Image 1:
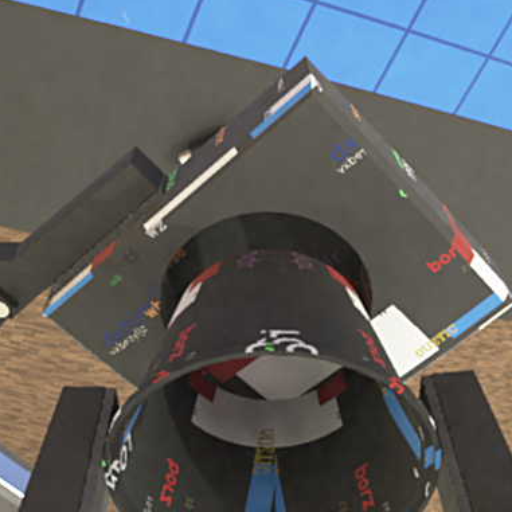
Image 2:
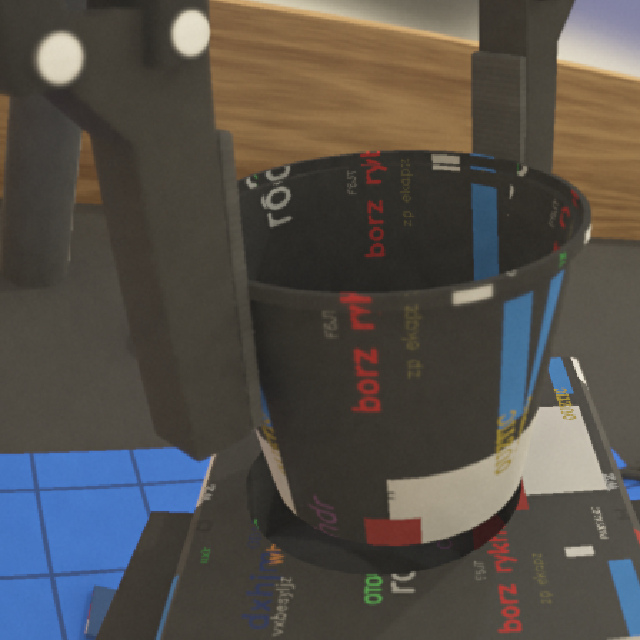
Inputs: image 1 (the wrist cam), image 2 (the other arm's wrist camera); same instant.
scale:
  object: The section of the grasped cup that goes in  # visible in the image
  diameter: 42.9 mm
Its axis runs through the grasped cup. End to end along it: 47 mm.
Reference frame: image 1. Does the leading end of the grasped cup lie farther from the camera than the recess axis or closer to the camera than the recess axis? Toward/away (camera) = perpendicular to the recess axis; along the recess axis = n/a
farther

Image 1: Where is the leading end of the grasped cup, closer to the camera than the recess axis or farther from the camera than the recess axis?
farther

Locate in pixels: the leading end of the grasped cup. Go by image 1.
(269, 330)

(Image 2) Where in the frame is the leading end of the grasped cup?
(398, 461)

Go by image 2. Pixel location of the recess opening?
(382, 478)

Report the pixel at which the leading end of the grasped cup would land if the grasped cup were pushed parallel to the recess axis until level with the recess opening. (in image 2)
(399, 484)

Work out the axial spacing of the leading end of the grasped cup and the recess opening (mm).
5.1

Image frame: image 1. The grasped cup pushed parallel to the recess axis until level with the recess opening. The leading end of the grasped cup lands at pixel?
(269, 317)

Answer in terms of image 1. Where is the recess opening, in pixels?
(266, 306)

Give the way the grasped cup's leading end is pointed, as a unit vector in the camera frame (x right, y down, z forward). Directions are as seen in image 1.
[0.01, -0.36, 0.93]

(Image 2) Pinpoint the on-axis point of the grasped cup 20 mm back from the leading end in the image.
(393, 363)

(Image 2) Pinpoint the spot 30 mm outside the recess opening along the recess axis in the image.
(375, 331)

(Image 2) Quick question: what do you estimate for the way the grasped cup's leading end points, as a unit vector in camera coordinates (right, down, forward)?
[0.05, 0.93, 0.36]

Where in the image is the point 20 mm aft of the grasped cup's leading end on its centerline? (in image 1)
(270, 387)

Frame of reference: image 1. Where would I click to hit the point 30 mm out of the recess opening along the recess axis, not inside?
(269, 390)

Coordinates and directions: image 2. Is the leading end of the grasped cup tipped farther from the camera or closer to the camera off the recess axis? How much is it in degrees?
0.5 deg farther

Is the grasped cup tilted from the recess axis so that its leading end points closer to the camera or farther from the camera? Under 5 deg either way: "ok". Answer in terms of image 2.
ok
